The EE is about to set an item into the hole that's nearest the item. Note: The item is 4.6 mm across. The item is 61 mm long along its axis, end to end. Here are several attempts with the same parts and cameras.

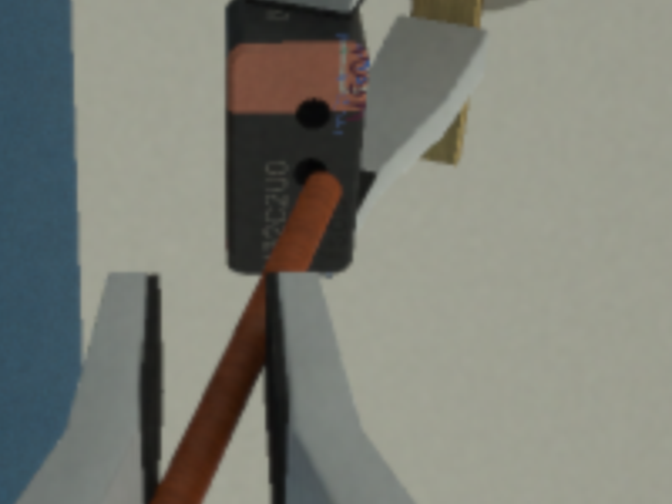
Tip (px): x=324, y=186
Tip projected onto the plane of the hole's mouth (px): x=314, y=107
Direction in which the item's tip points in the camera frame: [0.31, -0.65, 0.69]
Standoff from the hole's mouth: 19.9 mm

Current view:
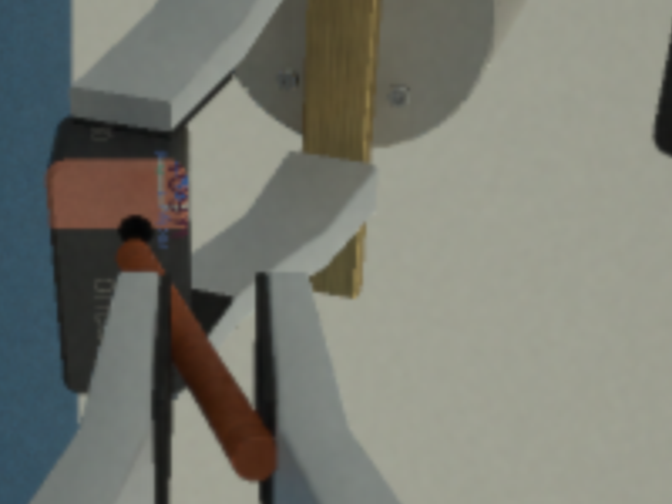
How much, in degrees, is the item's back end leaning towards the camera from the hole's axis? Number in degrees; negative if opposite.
13
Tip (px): x=133, y=255
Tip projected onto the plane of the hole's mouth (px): x=136, y=220
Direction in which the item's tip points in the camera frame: [-0.23, -0.40, 0.89]
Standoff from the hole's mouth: 9.9 mm

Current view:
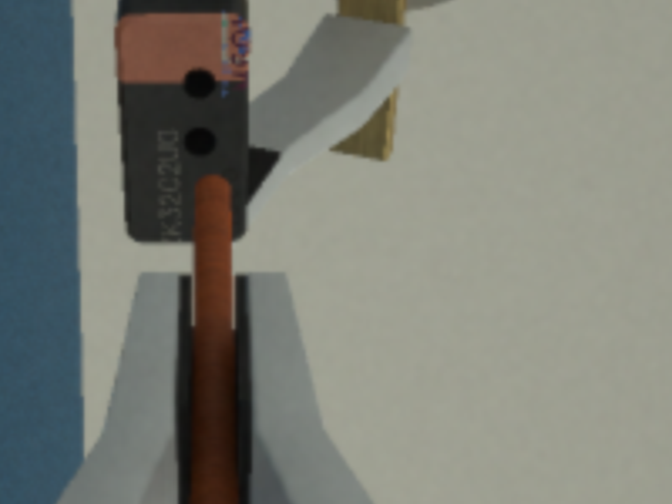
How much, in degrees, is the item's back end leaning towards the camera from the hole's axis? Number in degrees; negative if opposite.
0
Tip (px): x=212, y=189
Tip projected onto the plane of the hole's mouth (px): x=211, y=82
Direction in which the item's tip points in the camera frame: [0.00, -0.65, 0.76]
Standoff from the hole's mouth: 29.4 mm

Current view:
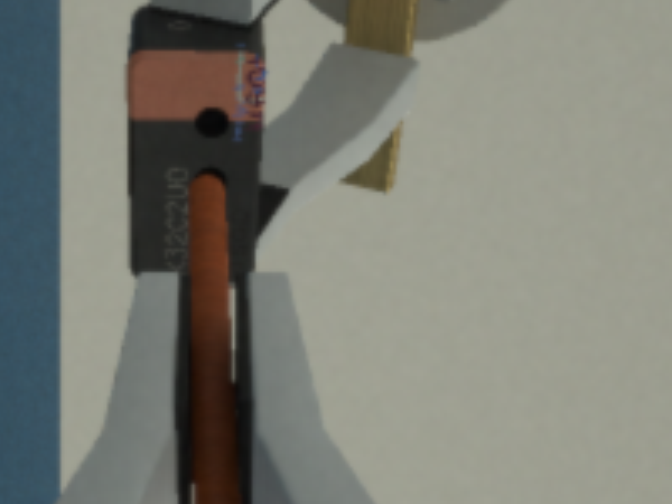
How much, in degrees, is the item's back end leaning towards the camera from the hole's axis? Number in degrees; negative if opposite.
0
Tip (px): x=206, y=189
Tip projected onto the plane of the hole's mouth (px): x=206, y=113
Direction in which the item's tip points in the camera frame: [-0.02, -0.65, 0.76]
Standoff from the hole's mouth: 20.2 mm

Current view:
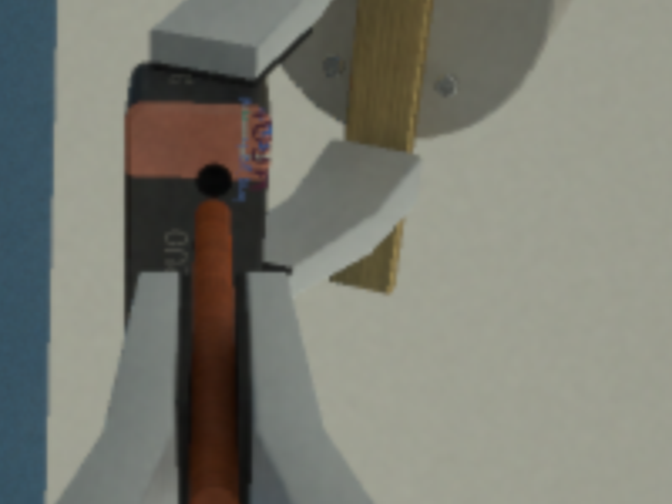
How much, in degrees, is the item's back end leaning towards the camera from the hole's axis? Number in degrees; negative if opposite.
0
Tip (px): x=212, y=214
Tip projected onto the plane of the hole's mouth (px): x=212, y=196
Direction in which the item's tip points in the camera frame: [0.00, -0.56, 0.83]
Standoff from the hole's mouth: 5.5 mm

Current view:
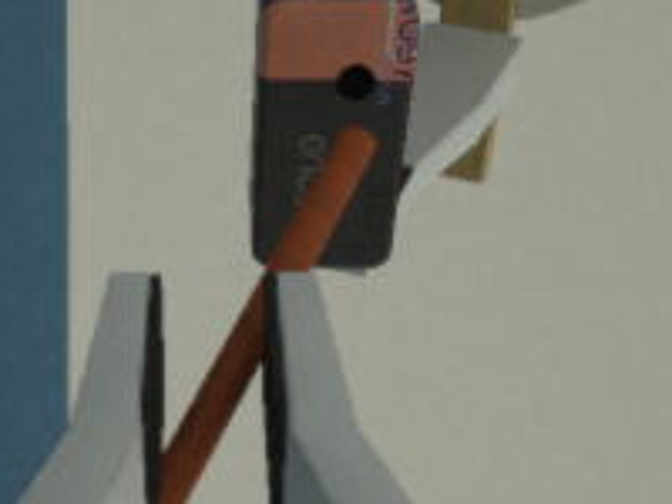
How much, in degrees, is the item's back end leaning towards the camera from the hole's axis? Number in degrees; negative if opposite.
-14
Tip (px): x=359, y=138
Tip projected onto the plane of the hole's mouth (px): x=353, y=105
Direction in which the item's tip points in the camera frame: [0.43, -0.79, 0.44]
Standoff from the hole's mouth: 8.7 mm

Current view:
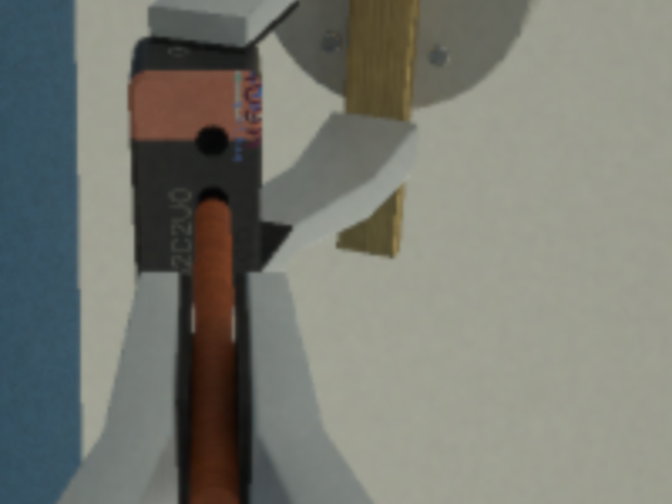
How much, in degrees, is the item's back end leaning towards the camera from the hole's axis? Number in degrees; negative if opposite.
0
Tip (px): x=212, y=214
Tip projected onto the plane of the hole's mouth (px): x=212, y=141
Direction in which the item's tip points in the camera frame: [0.00, -0.56, 0.83]
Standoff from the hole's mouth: 24.2 mm

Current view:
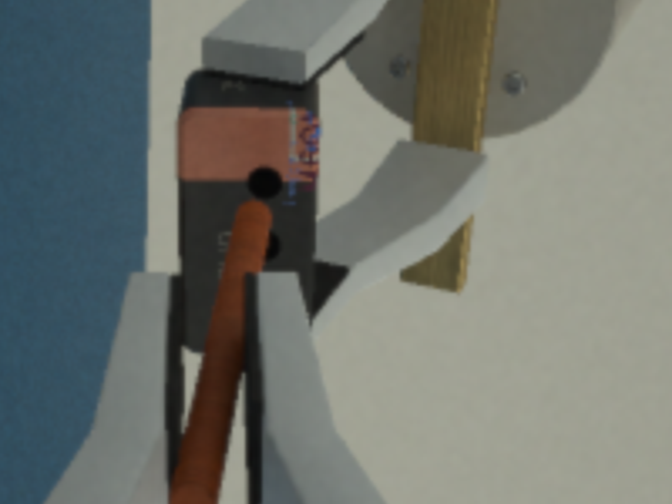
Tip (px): x=254, y=215
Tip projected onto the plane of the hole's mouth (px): x=256, y=182
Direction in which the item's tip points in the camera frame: [0.12, -0.55, 0.82]
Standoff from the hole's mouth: 10.2 mm
